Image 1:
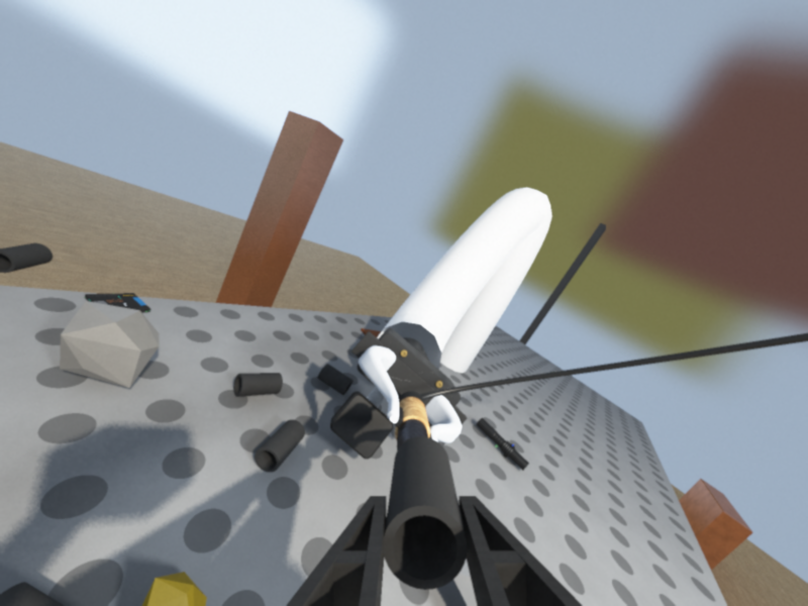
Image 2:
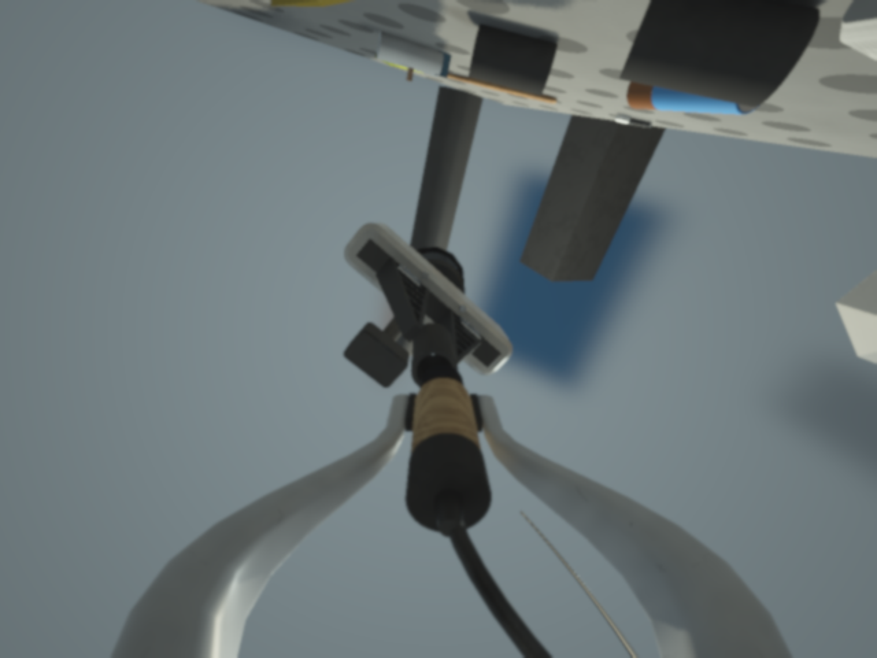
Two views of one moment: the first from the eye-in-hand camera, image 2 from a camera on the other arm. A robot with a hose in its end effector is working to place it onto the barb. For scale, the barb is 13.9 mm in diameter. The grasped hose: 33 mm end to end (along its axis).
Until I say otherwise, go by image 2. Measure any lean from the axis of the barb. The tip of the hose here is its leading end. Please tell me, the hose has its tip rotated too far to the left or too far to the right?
Too far to the right.
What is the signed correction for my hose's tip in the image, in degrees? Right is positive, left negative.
-2°
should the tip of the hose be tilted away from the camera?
no
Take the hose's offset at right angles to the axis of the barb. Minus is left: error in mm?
-2.4 mm
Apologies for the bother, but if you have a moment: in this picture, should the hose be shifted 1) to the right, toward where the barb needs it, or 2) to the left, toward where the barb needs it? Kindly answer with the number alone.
1
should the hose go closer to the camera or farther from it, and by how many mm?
closer to the camera, 5.5 mm
